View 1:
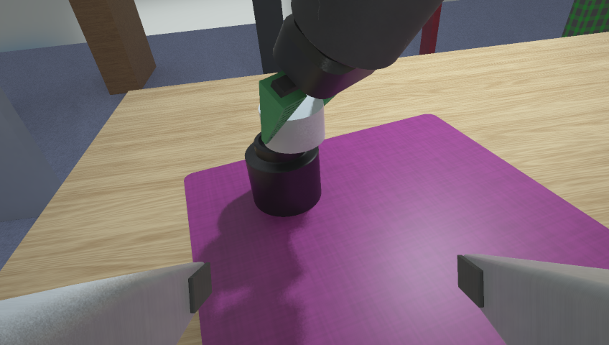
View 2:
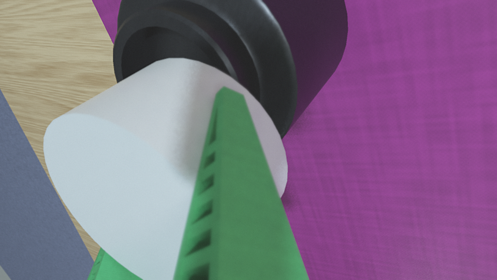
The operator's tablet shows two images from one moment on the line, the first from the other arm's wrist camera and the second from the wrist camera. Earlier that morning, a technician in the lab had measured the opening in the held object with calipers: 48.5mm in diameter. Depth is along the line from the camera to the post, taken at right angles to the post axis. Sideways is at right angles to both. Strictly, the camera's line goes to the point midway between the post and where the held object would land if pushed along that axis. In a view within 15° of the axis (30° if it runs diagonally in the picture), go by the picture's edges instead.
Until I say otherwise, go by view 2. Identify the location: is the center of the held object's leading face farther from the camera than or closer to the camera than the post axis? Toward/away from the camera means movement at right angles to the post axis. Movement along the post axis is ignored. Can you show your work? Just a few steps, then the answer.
View 2: leading end at (202, 146), post at (172, 92)
View 1: leading end at (294, 136), post at (279, 137)
Let g be the gap along the axis, d the offset away from view 2's camera, and s the offset downward in view 2
s ≈ 17.2 mm
In view 2 it looks 2.0 mm out along the axis: 0.75 g + 0.66 d - 0.07 s = 2.0
In view 1 it looks -0.7 mm out along the axis: 0.86 g - 0.3 d - 0.4 s = -0.7
Solving: g = 6.4 mm, d = -2.4 mm
Final answer: Closer
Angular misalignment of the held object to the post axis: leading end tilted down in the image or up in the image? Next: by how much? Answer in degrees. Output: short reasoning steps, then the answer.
Leading end at (202, 146)
20 mm back along its center line: (156, 190)
If it were straight, that would be at (156, 190)
The difference has a component of 0.0 px up in the image
At about 4.11 px/mm, that's 0.0 / 4.11 = 0.0 mm
Its tail end leans asin(0.0 / 20) = 0° that way
Final answer: 0 degrees
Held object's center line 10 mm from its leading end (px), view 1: (293, 126)
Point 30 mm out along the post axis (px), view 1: (275, 106)
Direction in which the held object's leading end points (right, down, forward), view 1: [0.08, 0.80, 0.59]
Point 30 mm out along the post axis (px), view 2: (92, 147)
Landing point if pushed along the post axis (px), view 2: (214, 134)
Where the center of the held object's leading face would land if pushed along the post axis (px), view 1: (295, 143)
